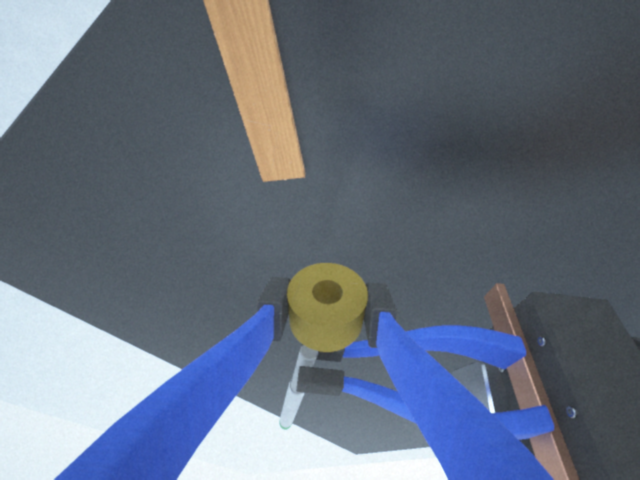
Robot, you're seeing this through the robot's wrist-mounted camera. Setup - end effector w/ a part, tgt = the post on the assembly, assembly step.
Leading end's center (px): [326, 318]
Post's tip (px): [309, 351]
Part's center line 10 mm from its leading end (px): [326, 303]
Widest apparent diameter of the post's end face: 16 px
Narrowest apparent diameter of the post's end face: 15 px
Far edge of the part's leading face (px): [335, 290]
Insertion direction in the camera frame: [-0.16, 0.65, 0.75]
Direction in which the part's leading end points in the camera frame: [-0.02, 0.74, 0.67]
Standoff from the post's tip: 33.2 mm
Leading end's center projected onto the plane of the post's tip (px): [314, 349]
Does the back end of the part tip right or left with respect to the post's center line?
Left
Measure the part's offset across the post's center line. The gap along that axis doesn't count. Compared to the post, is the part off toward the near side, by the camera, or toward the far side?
Toward the far side, 1.9 mm.
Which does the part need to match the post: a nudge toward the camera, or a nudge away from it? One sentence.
It needs a nudge toward the camera.
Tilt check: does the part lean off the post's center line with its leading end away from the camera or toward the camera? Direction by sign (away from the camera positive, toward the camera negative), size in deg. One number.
-4.3
